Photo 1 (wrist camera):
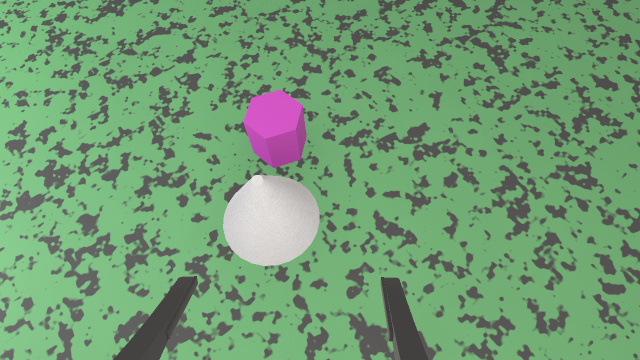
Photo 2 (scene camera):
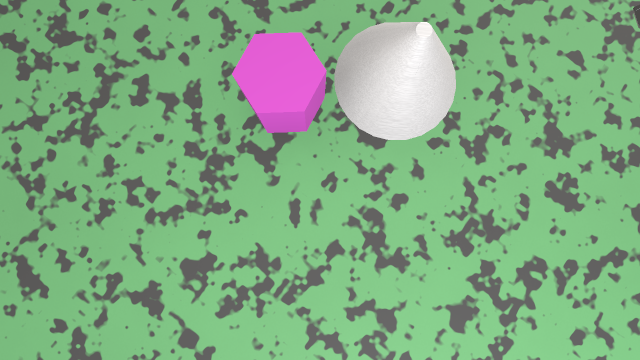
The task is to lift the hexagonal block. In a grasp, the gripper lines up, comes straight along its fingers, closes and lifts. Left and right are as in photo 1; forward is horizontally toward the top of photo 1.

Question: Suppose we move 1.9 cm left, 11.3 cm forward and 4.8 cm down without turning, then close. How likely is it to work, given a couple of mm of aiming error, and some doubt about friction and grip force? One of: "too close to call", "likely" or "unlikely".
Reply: likely

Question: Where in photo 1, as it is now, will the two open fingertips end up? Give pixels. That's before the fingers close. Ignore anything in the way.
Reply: [215, 126] and [333, 124]

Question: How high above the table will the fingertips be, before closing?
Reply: 2.3 cm

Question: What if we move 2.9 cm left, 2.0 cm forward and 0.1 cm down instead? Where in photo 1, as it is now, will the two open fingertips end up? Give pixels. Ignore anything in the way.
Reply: [141, 237] and [311, 237]

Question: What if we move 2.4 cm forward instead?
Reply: [205, 225] and [376, 225]

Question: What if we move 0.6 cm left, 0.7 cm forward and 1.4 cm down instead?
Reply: [197, 272] and [364, 273]

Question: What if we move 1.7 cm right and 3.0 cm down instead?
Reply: [250, 295] and [410, 296]
